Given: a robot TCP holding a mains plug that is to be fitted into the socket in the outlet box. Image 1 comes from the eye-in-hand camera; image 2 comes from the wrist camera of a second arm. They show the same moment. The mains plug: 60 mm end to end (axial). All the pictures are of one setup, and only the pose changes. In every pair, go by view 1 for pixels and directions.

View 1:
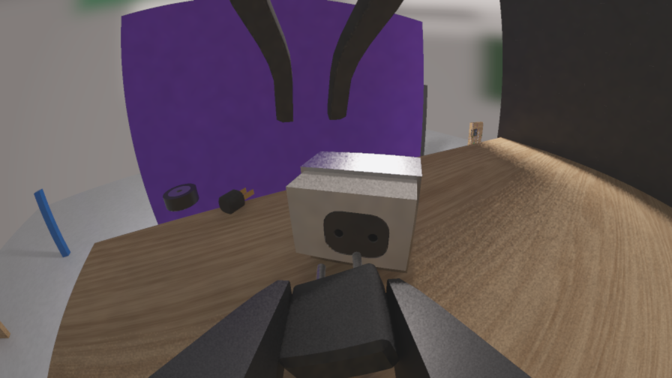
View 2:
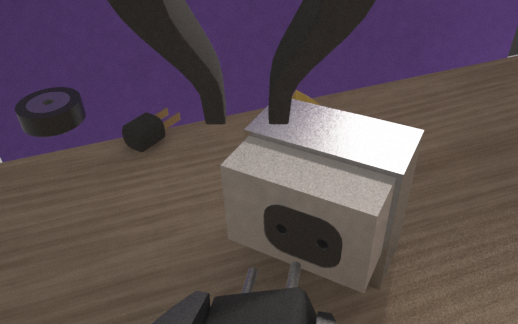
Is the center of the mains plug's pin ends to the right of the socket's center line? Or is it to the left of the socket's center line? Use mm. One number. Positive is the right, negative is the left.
-2.8
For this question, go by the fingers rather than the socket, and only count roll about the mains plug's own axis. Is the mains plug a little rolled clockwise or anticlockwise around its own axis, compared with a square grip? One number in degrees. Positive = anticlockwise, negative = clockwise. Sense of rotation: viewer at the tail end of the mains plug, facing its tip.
21.7
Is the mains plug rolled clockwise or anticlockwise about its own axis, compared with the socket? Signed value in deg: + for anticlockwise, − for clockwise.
21.7
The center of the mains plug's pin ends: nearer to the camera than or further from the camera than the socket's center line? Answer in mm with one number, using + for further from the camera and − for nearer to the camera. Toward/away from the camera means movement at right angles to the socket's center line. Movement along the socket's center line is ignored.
6.3
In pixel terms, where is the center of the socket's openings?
(355, 235)
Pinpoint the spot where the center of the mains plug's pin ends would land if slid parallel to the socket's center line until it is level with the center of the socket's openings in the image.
(347, 242)

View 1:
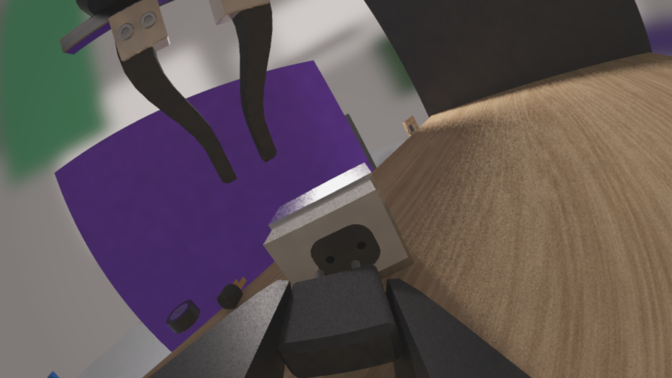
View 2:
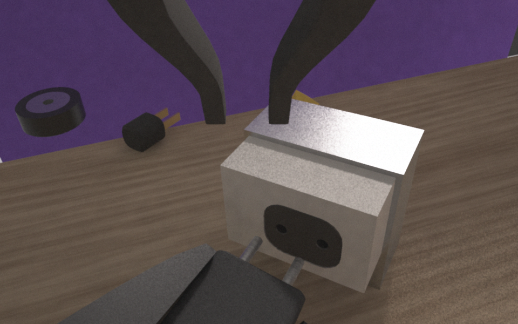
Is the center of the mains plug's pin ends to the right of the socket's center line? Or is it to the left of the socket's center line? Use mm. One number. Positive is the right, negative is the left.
-4.6
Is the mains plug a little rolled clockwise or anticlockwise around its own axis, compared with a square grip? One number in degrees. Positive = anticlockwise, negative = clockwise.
14.9
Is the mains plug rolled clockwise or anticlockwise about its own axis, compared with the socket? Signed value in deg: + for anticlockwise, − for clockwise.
-11.9
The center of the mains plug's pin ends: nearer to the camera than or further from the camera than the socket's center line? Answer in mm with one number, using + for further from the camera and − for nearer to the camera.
2.1
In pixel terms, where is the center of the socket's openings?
(345, 253)
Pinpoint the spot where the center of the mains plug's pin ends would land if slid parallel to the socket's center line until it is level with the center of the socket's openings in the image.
(337, 257)

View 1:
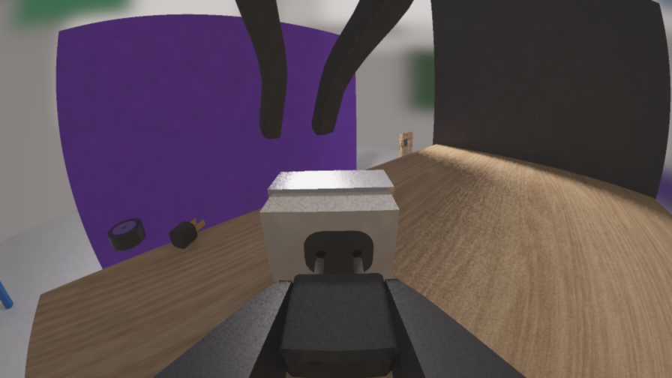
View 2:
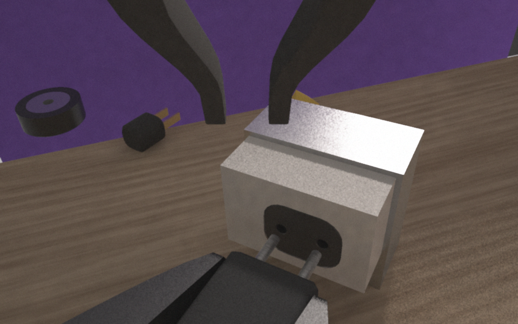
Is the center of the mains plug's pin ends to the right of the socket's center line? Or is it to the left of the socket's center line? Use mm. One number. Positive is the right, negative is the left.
0.0
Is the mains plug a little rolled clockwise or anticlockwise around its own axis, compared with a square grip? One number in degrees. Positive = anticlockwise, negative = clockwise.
0.0
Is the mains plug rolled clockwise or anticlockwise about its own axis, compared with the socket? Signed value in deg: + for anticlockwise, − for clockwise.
0.0
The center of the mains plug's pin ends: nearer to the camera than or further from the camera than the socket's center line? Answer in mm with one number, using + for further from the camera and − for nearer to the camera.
0.0
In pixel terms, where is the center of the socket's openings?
(338, 254)
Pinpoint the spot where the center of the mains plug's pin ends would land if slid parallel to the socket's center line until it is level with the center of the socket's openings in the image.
(338, 254)

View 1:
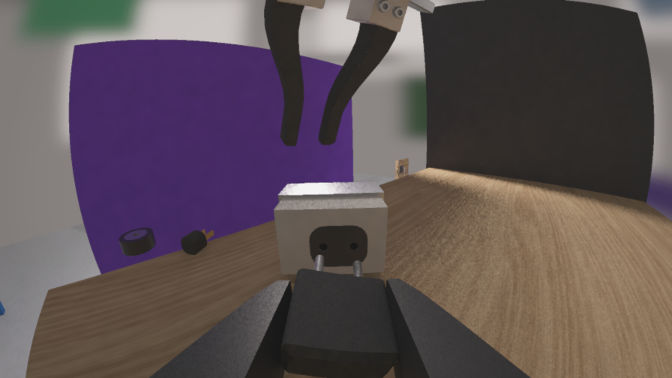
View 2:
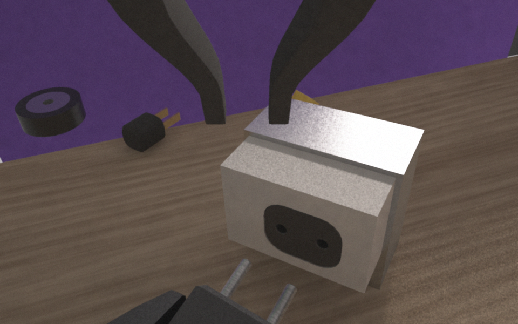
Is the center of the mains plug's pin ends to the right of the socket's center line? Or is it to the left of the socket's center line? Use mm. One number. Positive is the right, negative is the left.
-0.1
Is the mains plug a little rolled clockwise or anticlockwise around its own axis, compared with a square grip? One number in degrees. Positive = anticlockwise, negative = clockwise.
-12.1
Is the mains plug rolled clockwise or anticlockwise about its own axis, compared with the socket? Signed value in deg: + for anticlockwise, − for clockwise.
-12.1
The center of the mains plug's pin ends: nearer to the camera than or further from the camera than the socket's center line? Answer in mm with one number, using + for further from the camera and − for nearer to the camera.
-6.9
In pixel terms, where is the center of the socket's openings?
(338, 247)
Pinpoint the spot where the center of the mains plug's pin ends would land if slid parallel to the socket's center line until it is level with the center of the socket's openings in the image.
(338, 237)

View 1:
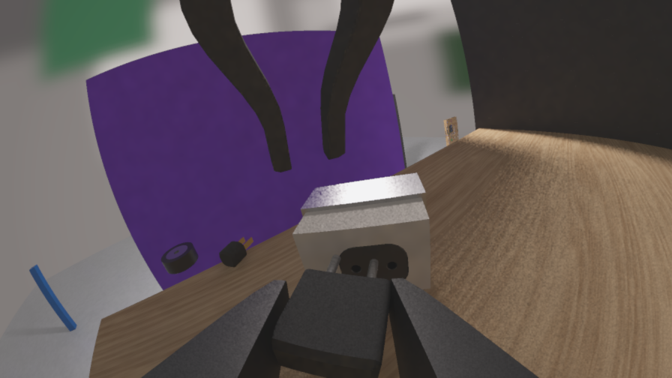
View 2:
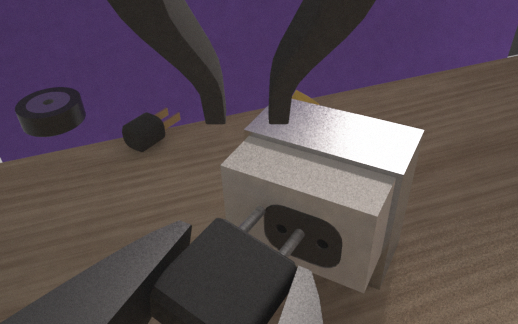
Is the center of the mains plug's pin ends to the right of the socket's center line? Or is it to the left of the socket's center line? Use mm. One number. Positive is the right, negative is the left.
-9.9
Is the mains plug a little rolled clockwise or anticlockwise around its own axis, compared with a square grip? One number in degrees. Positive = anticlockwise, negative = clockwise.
0.3
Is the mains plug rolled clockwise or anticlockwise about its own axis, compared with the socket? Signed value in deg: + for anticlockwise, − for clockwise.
-11.0
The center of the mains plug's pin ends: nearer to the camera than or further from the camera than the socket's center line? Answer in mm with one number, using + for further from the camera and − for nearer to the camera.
-6.7
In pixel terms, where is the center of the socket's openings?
(373, 267)
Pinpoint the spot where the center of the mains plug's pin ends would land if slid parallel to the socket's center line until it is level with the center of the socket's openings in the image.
(355, 255)
